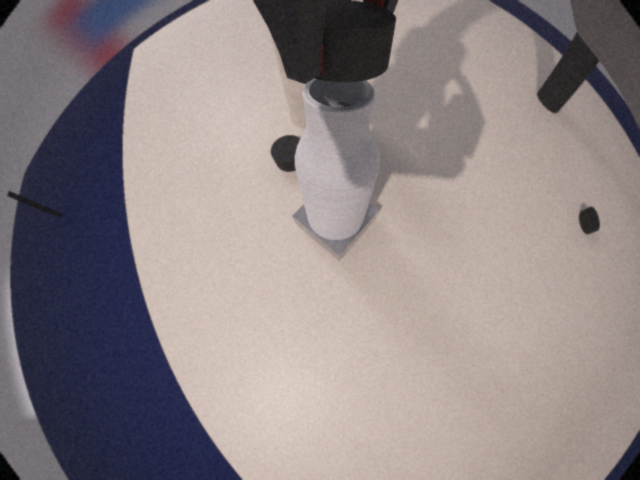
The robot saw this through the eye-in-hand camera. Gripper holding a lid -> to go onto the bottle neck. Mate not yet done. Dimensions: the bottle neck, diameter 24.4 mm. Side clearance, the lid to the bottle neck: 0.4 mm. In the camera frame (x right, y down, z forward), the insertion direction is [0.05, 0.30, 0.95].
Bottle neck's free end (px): x=338, y=88
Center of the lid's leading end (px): x=341, y=58
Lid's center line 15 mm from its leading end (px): x=341, y=15
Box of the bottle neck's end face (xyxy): [304, 71, 373, 110]
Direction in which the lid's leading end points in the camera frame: [0.05, 0.30, 0.95]
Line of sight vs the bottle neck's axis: 54°
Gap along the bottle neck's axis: 12.0 mm
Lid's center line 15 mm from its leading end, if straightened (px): x=341, y=15
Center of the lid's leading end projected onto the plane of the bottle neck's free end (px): x=340, y=87
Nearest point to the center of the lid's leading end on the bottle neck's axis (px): x=338, y=59
